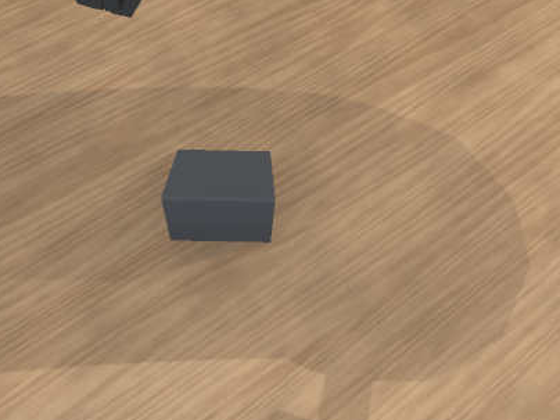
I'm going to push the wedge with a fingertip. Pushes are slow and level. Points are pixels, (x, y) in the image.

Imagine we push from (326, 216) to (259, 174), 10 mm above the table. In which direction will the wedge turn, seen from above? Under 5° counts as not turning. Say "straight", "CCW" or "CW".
CCW
